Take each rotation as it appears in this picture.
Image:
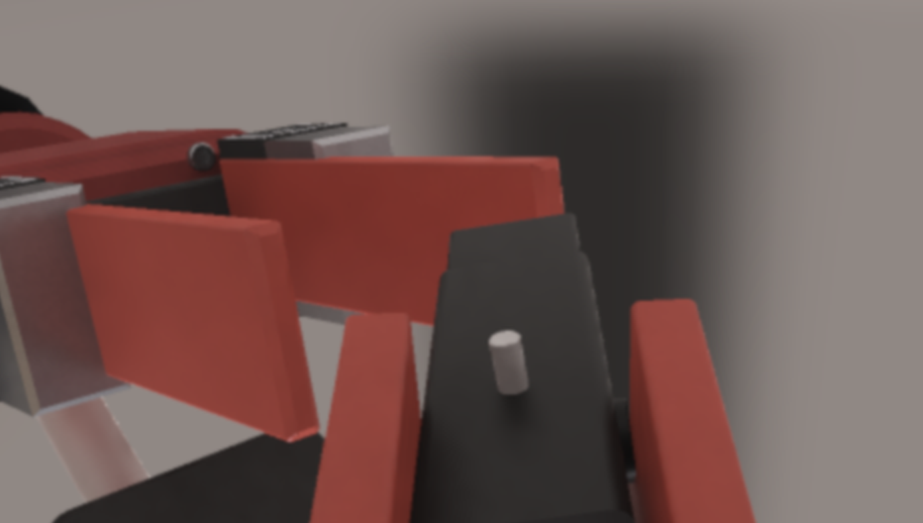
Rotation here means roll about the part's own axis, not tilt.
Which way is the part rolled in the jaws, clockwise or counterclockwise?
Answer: counterclockwise
